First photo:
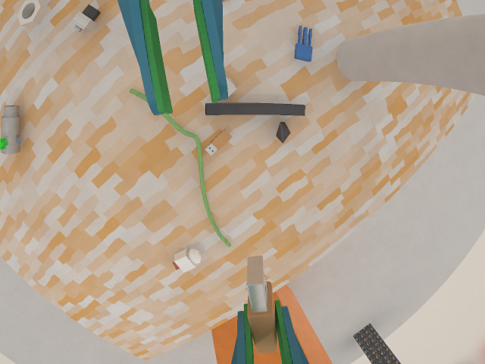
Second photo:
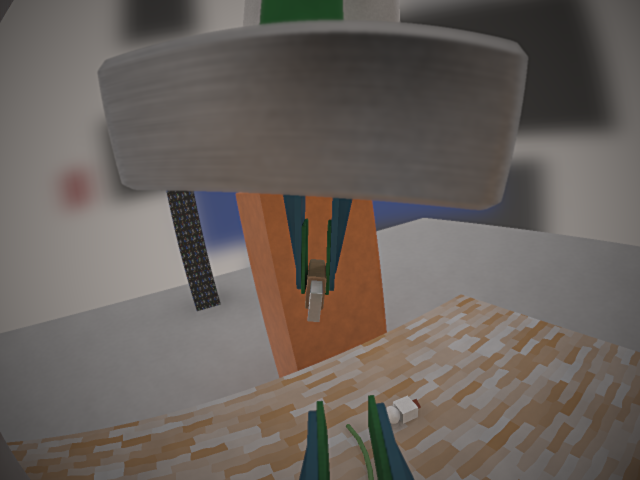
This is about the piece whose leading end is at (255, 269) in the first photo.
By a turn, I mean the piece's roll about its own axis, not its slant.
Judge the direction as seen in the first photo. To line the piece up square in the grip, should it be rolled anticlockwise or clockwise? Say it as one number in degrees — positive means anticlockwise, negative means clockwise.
4.2
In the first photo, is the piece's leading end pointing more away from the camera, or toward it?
Toward
